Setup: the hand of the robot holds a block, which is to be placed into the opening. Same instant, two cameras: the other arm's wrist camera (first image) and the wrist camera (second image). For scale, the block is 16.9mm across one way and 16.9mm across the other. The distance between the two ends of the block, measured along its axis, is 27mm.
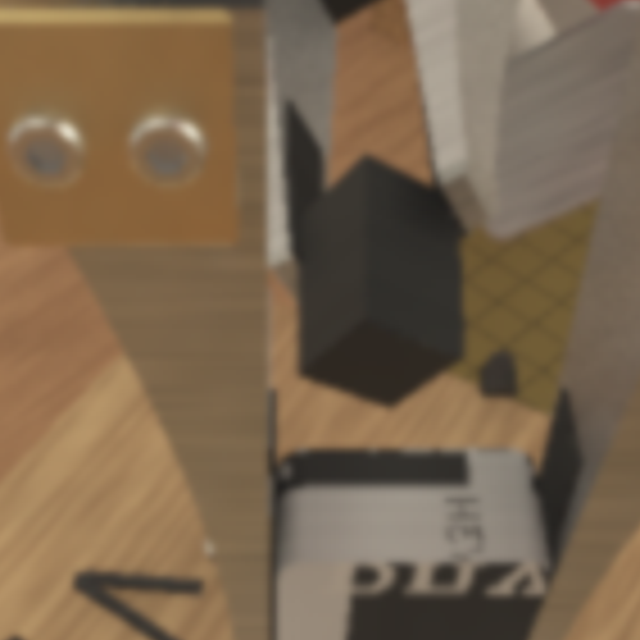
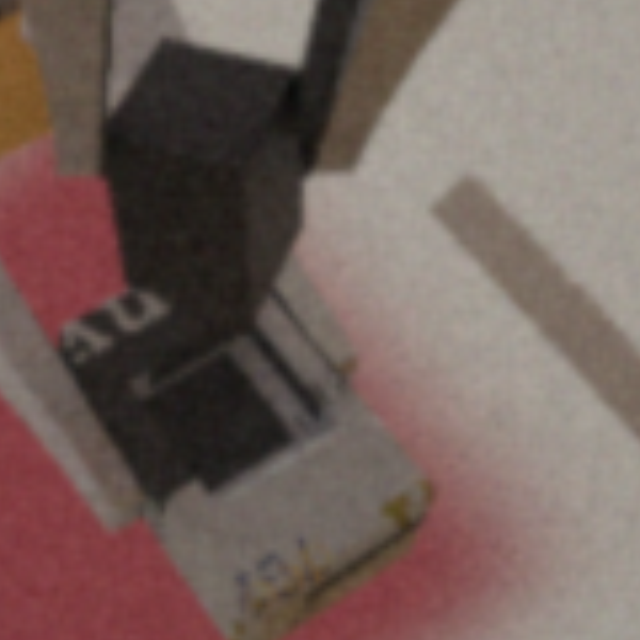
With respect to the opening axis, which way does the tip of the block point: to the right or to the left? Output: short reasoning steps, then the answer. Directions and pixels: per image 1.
Tip at (379, 368)
20 mm back along its center line: (378, 248)
If it were straight, that would be at (373, 265)
The difference has a component of 5.6 px to the right
At about 6.86 px/mm, that's 5.6 / 6.86 = 0.8 mm
Its back end leans asin(0.8 / 20) = 2° that way, so its tip points to the left
So: Left
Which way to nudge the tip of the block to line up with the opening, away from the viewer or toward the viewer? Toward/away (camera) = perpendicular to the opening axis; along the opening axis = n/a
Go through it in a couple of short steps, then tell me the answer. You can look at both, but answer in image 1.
Image 1: tip at (379, 368), opening at (391, 546)
Image 2: tip at (215, 258), opening at (232, 400)
Let g be the gap along the axis, d the offset away from image 1's camera, and s the offset to the right in image 1
s ≈ -0.1 mm
In image 1 it looks 24.6 mm out along the axis: 0.84 g - 0.55 d = 24.6
In image 2 it looks -4.6 mm across the axis (right is positive): 0.59 d - 0.81 s = -4.6
Solving: g = 24.1 mm, d = -7.9 mm
So: Away
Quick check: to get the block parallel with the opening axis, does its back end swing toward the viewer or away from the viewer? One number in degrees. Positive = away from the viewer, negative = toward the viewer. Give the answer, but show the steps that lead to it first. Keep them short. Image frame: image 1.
Tip at (379, 368)
20 mm back along its center line: (378, 248)
If it were straight, that would be at (373, 265)
The difference has a component of 18.5 px toward the viewer
At about 5.26 px/mm, that's 18.5 / 5.26 = 3.5 mm
Its back end leans asin(3.5 / 20) = 10° that way, so its tip points away from the viewer
So: 10
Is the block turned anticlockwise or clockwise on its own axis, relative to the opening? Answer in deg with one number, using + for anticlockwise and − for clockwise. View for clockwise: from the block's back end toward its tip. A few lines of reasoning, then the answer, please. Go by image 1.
Across its tip, its midline runs from (329, 350) to (427, 386)
Matched to the opening, that would run from (319, 367) to (440, 369)
So it's rolled about 32° anticlockwise
So: 32
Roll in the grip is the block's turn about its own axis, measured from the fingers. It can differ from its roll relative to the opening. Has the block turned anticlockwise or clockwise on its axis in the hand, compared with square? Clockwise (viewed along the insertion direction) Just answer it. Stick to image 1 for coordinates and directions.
Clockwise
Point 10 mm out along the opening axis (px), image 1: (387, 486)
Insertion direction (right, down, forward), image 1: [0.00, 0.87, -0.49]
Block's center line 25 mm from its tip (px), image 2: (201, 111)
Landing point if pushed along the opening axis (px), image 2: (205, 352)
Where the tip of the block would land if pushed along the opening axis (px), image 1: (388, 512)
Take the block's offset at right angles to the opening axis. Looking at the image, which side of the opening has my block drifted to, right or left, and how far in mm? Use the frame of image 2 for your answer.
Left, 4.5 mm
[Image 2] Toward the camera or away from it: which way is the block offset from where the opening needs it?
Away
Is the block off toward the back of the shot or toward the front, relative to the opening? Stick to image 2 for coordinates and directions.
Toward the back
